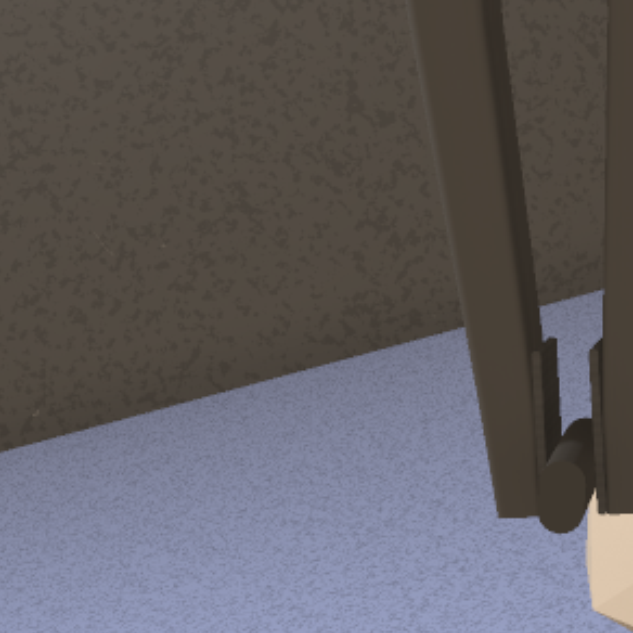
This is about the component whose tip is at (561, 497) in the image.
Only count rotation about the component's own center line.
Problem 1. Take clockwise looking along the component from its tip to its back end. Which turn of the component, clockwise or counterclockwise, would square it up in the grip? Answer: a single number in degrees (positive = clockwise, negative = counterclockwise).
-7.6
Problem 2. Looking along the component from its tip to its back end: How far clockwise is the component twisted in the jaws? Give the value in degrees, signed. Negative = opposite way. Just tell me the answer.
+7.6
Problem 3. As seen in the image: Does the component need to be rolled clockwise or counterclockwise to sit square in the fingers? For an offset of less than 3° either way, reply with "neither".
counterclockwise
